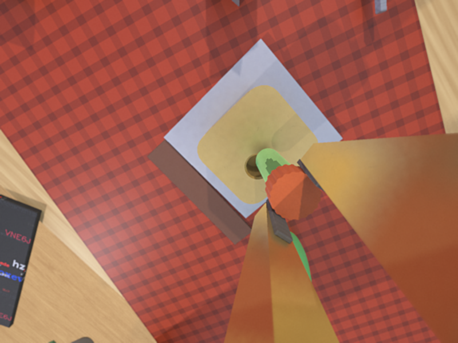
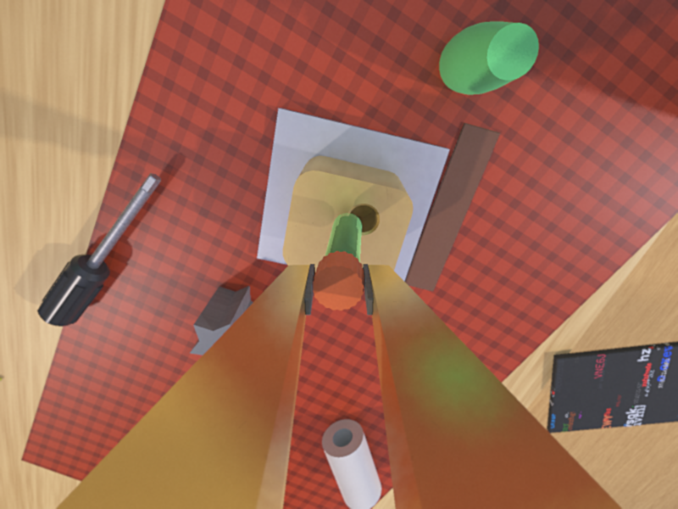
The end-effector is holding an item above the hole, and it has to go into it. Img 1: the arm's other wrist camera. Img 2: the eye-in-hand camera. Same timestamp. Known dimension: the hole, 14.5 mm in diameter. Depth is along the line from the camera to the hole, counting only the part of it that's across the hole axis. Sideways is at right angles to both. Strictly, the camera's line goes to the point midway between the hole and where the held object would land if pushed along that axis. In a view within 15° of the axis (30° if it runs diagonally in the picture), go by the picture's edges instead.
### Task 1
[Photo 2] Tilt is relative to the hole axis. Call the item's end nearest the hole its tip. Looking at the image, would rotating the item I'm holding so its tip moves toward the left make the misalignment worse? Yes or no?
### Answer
No
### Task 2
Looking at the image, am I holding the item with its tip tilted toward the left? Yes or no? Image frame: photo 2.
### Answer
No
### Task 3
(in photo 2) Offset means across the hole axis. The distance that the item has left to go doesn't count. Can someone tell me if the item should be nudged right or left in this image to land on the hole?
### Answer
It should be nudged right.
